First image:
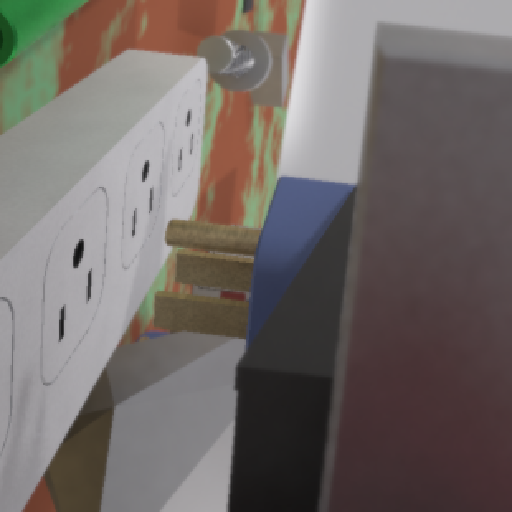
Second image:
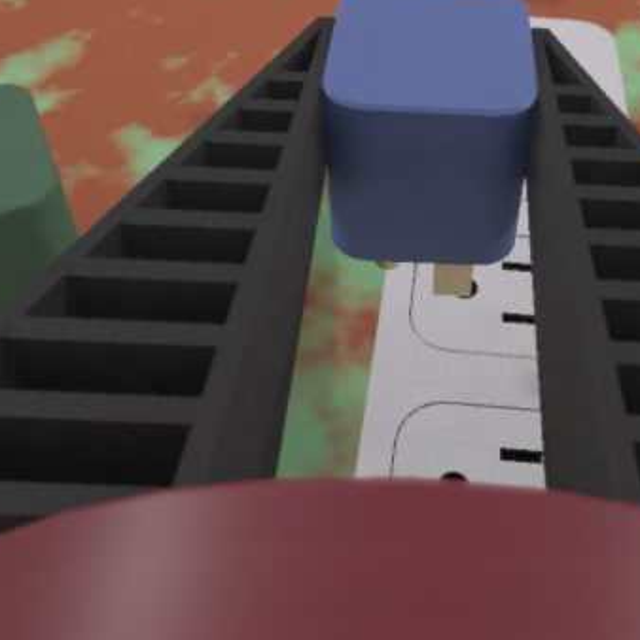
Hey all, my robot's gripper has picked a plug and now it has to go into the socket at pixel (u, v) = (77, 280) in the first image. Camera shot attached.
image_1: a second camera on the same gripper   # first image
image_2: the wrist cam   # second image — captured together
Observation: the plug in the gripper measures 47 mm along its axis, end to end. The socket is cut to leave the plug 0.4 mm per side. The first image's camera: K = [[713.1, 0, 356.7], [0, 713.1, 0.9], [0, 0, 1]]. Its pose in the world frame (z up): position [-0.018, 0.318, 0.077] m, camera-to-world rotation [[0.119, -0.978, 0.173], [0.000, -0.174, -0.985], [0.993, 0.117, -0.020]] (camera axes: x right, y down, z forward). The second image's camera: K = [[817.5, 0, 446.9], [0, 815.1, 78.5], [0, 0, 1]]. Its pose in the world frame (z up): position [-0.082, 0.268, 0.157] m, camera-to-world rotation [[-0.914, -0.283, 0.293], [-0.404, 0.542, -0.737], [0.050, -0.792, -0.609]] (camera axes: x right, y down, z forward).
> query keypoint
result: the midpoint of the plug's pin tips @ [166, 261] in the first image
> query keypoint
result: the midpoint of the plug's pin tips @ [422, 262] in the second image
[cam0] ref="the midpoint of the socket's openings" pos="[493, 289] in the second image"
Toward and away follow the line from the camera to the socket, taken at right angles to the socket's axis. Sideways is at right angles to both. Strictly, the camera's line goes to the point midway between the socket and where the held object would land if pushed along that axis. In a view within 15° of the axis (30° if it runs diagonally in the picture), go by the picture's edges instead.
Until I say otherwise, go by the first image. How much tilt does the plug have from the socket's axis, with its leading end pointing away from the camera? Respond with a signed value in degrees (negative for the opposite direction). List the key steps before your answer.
If it were straight, the plug would be seen about 77° from end-on
It's seen about 77° from end-on
Its back end leans 77 - 77 = 0°
=> 0
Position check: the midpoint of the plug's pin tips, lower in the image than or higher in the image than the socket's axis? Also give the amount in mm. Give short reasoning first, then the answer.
Leading end at [166, 261], socket at [77, 280]
Gap along the axis ≈ 20.8 mm
Pushed straight in, it lands at [52, 246]
Its miss has a component of 30.6 px up in the image
Scale that way ≈ 5.73 px/mm
Offset = 30.6 / 5.73 = 5.3 mm
=> 5.3 mm higher
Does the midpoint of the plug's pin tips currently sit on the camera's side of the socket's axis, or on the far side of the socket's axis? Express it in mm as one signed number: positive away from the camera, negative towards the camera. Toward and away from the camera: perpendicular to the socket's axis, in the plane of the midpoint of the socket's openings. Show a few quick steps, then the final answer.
The first image: leading end at [166, 261], socket at [77, 280]
The second image: leading end at [422, 262], socket at [493, 289]
Let g be the gap along the axis, d the offset away from the first image's camera, and s the offset downward in the first image
s ≈ -5.3 mm
In the first image it looks 14.1 mm out along the axis: 0.95 g + 0.32 d + 0.01 s = 14.1
In the second image it looks 2.7 mm out along the axis: 0.62 g + 0.69 d - 0.37 s = 2.7
Solving: g = 20.8 mm, d = -17.7 mm
=> -17.7
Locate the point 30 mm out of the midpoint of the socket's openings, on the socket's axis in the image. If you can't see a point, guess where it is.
[225, 299]
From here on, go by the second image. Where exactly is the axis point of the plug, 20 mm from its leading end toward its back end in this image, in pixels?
[426, 179]
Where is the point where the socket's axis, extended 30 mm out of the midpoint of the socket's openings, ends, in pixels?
[508, 182]
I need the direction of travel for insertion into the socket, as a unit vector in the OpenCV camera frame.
[-0.05, 0.79, 0.61]
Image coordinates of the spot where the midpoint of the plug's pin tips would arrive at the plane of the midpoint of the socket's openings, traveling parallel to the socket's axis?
[418, 334]
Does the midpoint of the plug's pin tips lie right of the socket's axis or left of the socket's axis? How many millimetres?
13.7 mm left
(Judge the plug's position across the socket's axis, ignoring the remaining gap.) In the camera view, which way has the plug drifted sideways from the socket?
To the left
